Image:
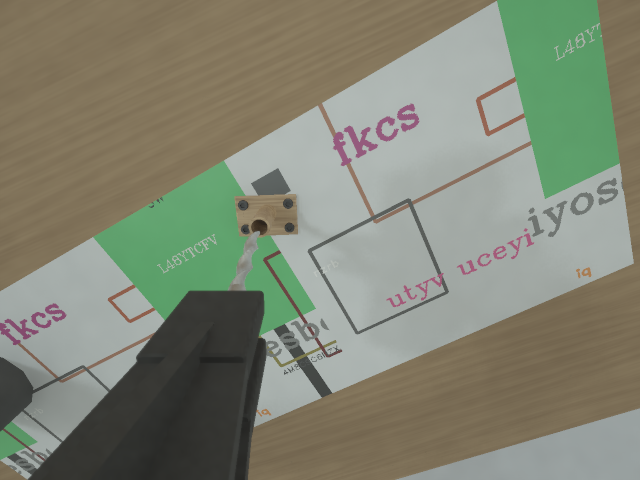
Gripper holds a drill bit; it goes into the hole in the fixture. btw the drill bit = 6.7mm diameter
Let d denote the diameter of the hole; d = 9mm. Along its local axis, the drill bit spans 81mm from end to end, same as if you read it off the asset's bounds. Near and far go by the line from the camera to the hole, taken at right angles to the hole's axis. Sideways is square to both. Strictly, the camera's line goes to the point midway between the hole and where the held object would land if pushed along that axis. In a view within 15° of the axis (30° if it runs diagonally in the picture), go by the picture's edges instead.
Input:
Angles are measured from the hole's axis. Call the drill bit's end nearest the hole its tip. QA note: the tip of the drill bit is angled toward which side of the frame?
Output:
Left
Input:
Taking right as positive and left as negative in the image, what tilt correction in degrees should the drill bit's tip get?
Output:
5.6°
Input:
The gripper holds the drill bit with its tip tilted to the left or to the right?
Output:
The tip is tilted to the left.
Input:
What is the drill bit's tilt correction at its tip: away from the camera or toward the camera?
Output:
The tip needs 7.2° away from the camera.
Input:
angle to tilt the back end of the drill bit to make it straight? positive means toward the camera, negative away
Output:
+7.2°
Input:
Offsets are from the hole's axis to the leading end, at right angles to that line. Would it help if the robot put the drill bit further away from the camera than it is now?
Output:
No
